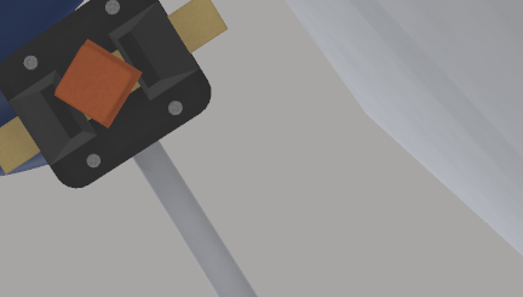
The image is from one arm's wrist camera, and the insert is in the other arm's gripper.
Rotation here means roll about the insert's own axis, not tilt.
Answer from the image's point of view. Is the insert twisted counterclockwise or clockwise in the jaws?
counterclockwise
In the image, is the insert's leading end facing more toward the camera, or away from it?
toward
